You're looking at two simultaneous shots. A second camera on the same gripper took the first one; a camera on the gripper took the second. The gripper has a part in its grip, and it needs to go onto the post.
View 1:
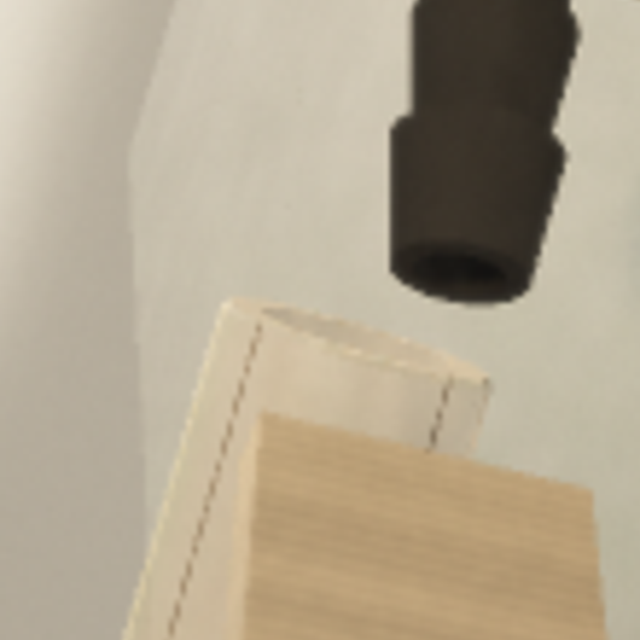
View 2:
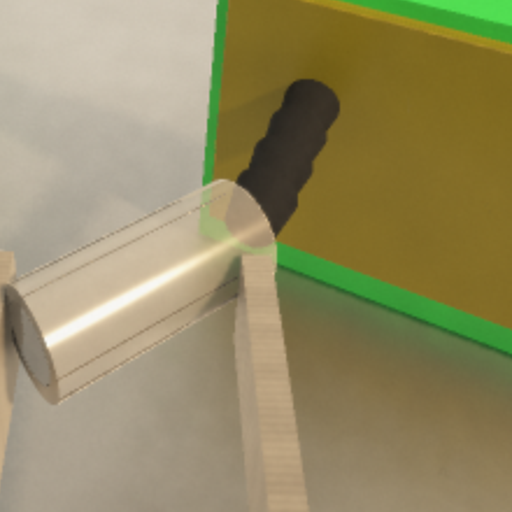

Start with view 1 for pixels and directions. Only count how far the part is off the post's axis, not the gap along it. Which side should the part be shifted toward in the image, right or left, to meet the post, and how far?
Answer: Right, 4 mm

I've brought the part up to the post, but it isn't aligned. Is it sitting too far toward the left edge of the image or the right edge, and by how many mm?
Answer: The left edge, 4 mm

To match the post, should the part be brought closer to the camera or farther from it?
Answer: Farther

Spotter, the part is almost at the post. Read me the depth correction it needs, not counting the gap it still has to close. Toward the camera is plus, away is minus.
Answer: -1 mm

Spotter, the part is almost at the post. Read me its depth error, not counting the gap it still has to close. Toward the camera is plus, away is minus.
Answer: +1 mm

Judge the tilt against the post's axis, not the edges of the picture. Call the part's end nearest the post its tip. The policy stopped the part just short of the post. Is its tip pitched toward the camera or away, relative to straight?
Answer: Its tip is pitched toward the camera.

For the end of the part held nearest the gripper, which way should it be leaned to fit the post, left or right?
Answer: right

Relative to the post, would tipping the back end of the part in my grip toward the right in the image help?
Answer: Yes
